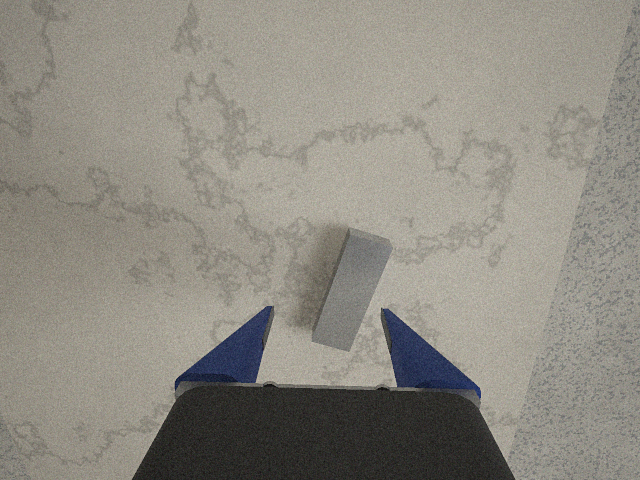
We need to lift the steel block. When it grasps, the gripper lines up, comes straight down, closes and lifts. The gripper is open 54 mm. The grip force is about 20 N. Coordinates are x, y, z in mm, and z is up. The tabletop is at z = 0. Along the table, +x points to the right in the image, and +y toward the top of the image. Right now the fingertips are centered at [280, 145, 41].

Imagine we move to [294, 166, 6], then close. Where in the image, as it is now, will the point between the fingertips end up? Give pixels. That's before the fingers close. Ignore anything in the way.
[352, 248]

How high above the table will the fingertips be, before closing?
6 mm

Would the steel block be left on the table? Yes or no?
No

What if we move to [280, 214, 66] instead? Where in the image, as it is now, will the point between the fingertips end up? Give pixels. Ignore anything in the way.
[328, 184]

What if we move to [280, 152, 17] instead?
[327, 276]

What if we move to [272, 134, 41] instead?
[312, 329]
